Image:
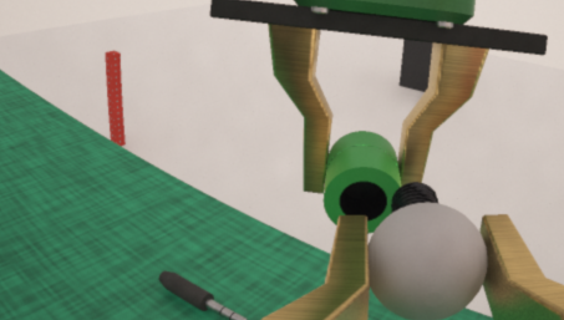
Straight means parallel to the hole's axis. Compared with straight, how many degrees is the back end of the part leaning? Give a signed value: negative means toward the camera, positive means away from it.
-3°
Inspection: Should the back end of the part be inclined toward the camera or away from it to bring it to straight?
The back end should be inclined 3° away from the camera.
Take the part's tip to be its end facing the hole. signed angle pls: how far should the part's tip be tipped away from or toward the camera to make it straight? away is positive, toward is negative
-3°
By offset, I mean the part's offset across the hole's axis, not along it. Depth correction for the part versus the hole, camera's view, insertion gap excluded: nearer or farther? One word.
farther
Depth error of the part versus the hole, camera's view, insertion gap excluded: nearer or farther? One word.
nearer
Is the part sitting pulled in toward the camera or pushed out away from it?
Pulled in toward the camera, 3 mm.
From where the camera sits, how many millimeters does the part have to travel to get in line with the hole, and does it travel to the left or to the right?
13 mm, to the left
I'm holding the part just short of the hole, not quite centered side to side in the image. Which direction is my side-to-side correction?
Leftward.
